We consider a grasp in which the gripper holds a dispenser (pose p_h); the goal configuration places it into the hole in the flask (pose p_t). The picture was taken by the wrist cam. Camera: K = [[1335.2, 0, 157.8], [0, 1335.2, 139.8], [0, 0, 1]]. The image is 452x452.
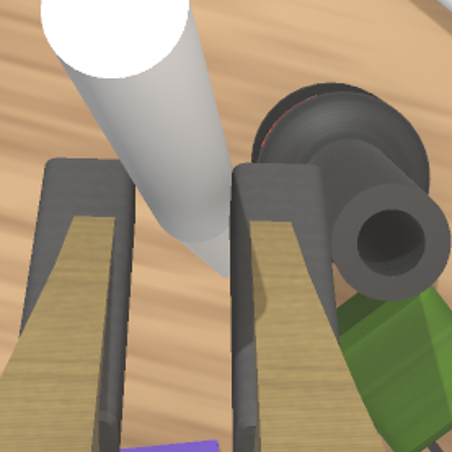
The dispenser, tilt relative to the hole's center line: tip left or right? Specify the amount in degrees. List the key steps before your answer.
Tip at x=226, y=272
50 mm back along its center line: x=194, y=196
If it were straight, that would be at x=240, y=388
The difference has a component of 46.7 px left
At about 10.41 px/mm, that's 46.7 / 10.41 = 4.5 mm
Its back end leans asin(4.5 / 50) = 5° that way, so its tip points right
Answer: 5° right

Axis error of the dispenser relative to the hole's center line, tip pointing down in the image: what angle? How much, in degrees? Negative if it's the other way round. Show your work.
Tip at x=226, y=272
50 mm back along its center line: x=194, y=196
If it were straight, that would be at x=240, y=388
The difference has a component of 183.0 px up in the image
At about 10.18 px/mm, that's 183.0 / 10.18 = 18.0 mm
Its back end leans asin(18.0 / 50) = 21° that way, so its tip points down in the image
Answer: +21

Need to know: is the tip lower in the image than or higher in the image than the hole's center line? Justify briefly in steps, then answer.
Tip at x=226, y=272, hole at x=391, y=242
Gap along the axis ≈ 3.5 mm
Pushed straight in, it lands at x=225, y=266
Its miss has a component of 24.1 px down in the image
Scale that way ≈ 7.27 px/mm
Offset = 24.1 / 7.27 = 3.3 mm
Answer: lower
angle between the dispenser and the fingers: 53°
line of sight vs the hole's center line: 14°
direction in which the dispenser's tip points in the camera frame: [0.11, 0.24, 0.96]
